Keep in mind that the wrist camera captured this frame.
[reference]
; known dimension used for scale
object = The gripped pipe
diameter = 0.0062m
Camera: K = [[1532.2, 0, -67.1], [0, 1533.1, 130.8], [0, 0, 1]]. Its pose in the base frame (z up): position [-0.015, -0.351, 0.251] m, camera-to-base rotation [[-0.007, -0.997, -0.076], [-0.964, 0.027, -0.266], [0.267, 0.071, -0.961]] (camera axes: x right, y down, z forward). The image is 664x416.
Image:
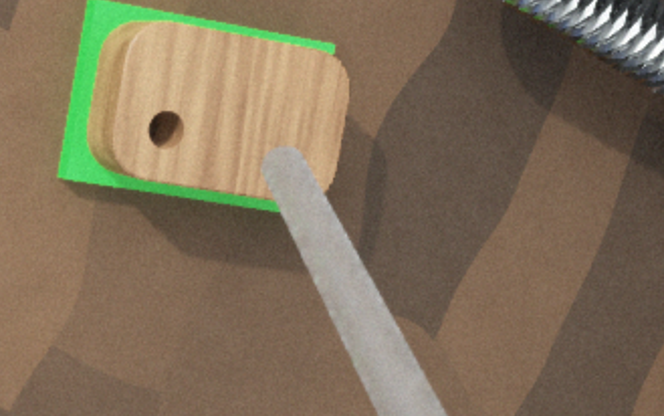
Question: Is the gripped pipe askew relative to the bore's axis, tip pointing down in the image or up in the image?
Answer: Up

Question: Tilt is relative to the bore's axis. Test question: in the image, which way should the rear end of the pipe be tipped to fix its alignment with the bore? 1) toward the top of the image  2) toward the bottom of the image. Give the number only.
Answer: 1

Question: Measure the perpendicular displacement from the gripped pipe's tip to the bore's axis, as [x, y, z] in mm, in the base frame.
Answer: [2.3, 0.1, 0.0]

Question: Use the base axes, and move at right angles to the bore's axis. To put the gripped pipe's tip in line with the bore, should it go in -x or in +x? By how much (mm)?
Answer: 2.3 mm +x

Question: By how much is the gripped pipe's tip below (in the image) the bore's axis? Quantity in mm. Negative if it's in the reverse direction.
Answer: 2.3

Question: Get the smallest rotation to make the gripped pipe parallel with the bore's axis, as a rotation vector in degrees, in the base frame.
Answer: [15, 19, 0]

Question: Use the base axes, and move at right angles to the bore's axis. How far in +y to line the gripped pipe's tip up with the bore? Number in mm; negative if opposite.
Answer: 0.1

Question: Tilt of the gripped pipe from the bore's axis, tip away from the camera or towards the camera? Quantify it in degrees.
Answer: 12° away

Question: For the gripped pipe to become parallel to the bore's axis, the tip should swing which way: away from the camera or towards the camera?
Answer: Towards

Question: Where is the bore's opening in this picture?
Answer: (166, 129)

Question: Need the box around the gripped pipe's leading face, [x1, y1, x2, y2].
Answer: [261, 146, 304, 185]

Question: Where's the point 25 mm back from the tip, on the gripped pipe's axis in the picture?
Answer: (324, 246)

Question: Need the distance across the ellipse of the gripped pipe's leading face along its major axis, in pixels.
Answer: 44

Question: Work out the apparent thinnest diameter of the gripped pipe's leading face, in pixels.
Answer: 39

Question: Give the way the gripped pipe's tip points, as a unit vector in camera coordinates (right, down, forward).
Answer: [0.00, -0.39, 0.92]

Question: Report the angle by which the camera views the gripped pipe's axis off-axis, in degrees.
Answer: 27

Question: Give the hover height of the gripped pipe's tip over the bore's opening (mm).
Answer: 40.0

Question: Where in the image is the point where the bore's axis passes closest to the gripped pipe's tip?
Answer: (282, 149)

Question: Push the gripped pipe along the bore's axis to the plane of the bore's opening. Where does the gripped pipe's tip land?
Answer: (166, 143)

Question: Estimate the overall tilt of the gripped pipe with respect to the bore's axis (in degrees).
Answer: 24
